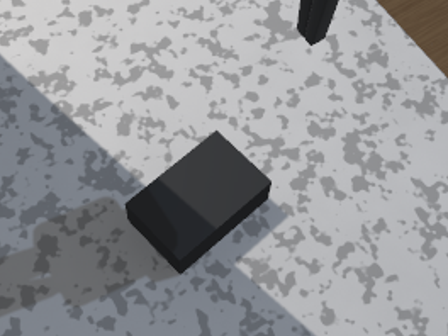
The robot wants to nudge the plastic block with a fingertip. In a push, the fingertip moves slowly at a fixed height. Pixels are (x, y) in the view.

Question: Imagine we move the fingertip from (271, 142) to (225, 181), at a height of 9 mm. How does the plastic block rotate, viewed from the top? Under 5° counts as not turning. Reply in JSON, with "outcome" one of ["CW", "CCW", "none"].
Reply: {"outcome": "none"}
